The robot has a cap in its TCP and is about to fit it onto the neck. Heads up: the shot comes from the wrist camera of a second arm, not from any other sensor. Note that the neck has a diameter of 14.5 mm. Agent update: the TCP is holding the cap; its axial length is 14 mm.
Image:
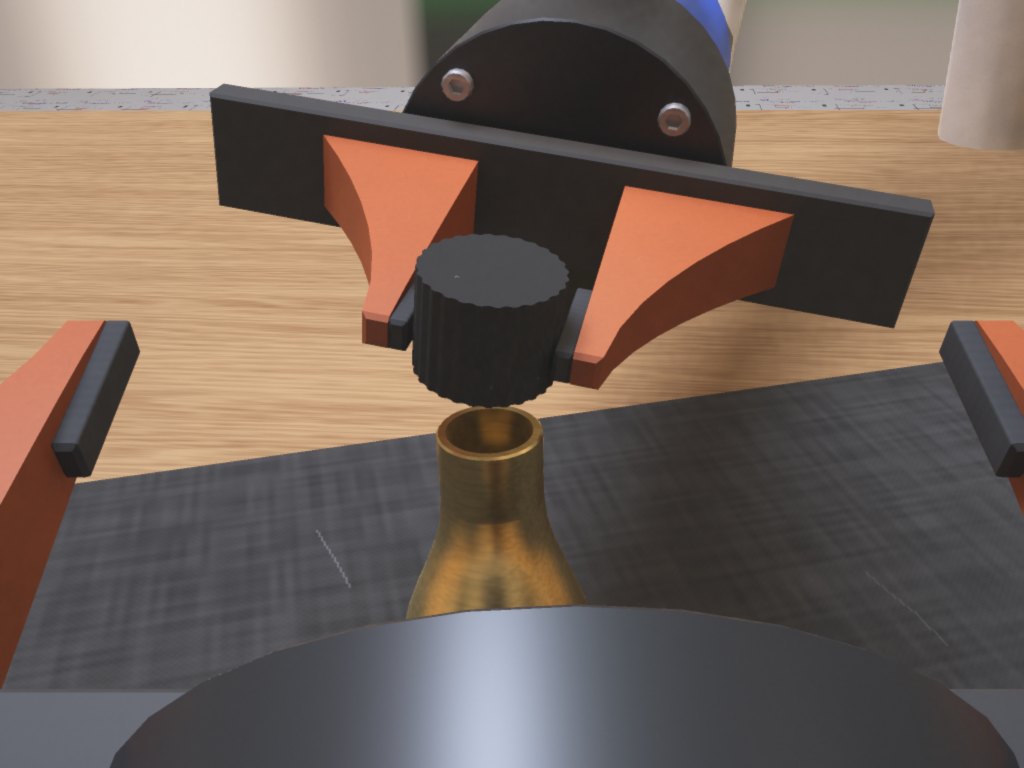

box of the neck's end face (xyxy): [435, 404, 542, 458]
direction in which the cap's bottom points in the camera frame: [-0.09, 0.82, 0.57]
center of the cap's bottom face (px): (484, 365)

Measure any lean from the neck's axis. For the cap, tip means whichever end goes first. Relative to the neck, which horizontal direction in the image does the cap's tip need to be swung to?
Right

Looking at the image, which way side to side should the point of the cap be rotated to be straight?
Right
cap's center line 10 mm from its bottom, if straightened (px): (481, 293)
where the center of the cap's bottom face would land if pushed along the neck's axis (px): (487, 434)
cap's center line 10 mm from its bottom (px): (490, 297)
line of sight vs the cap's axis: 56 deg

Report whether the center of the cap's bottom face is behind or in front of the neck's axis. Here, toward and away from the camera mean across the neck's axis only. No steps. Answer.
in front

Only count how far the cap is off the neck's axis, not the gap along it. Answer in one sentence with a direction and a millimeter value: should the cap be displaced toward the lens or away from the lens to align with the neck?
It should be displaced 1.1 mm away from the lens.
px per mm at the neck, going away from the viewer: 3.8
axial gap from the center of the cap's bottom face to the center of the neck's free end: 10.3 mm

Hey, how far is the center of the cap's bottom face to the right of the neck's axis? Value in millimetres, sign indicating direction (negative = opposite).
-0.2

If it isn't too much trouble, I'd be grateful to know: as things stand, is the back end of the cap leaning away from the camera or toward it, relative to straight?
Toward

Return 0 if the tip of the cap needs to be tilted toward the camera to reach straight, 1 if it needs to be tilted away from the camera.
0
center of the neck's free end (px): (489, 430)
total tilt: 9 deg
